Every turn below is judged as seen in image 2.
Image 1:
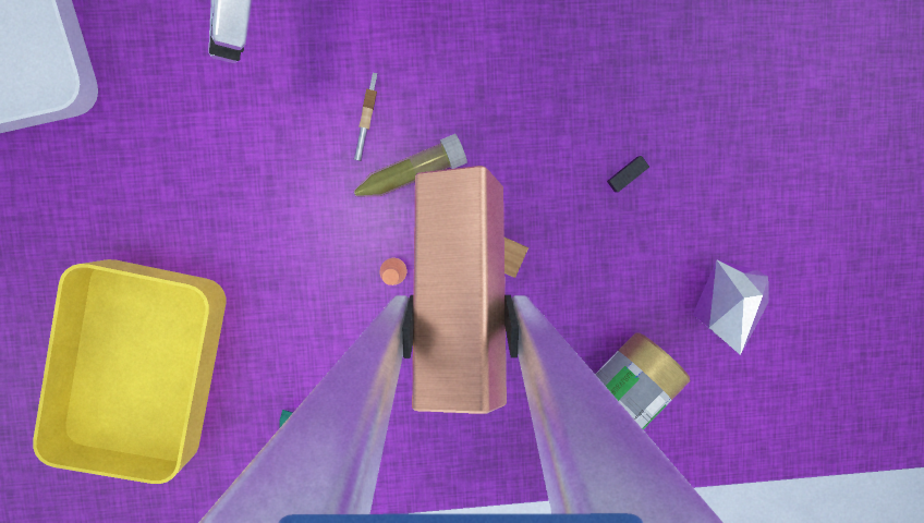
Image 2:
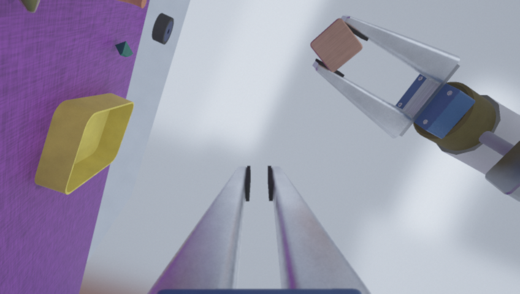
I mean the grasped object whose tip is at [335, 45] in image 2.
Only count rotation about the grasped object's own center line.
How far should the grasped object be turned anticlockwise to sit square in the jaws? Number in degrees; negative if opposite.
19
